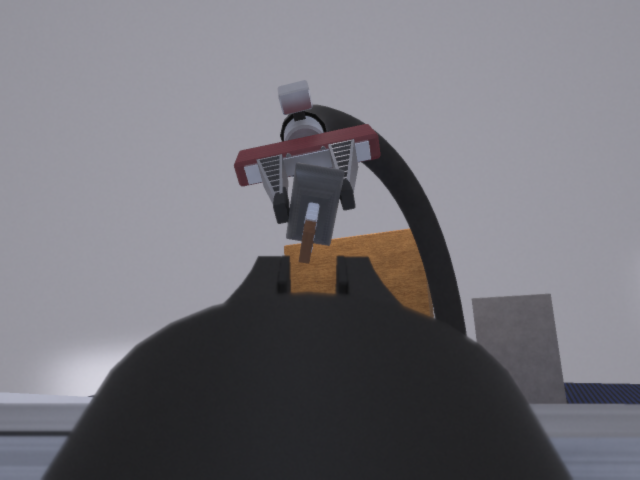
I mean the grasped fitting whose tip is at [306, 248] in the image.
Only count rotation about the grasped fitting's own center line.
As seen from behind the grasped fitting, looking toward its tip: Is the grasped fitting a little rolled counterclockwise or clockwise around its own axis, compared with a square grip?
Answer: counterclockwise
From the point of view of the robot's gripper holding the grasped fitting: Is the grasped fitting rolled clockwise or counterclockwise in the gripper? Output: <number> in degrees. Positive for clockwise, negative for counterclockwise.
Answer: -20
